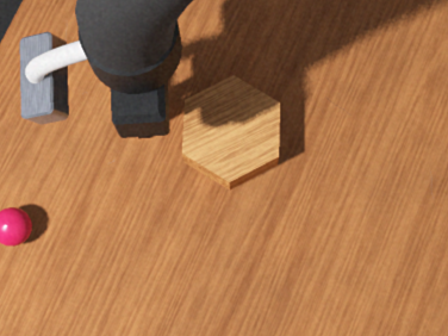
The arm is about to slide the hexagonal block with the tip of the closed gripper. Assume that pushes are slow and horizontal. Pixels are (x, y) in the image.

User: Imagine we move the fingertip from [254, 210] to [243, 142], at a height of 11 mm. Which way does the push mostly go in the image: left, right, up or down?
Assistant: up

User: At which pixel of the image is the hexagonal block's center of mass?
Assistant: [231, 133]

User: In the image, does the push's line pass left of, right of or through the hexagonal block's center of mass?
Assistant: Right of it

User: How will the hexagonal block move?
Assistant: It slides, and turns counterclockwise by about 10° (seen from above).
